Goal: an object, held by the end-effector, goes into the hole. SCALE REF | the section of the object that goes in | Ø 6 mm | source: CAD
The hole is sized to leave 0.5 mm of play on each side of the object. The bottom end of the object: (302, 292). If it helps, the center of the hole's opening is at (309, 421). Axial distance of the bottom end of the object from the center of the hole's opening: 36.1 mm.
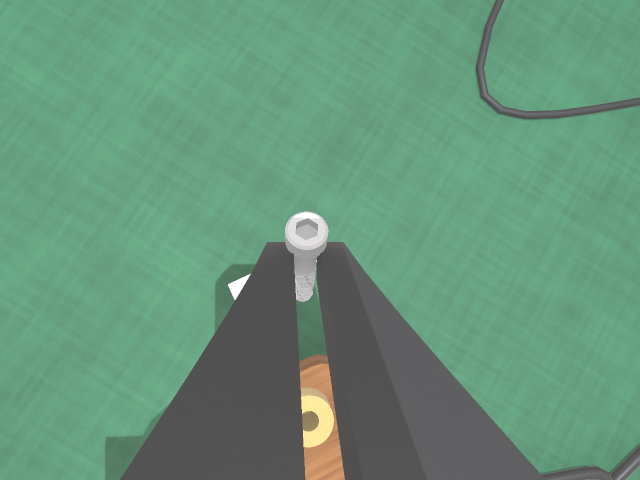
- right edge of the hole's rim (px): (318, 420)
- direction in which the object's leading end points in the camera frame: [-0.07, 0.46, 0.88]
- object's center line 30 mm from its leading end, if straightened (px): (308, 294)
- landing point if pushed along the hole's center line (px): (298, 290)
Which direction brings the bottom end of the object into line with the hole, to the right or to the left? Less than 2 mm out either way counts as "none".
right
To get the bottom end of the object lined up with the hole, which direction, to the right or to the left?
right
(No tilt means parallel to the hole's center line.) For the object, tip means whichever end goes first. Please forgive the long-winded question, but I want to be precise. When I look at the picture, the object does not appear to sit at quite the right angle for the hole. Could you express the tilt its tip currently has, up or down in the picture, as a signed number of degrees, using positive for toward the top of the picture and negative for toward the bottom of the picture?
-21.3°
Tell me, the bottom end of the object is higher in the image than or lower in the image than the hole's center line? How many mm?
higher, 45.7 mm
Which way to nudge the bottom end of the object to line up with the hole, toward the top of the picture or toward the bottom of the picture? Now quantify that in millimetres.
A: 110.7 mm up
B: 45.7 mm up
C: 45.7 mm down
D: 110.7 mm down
C
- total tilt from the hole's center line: 21.3 degrees
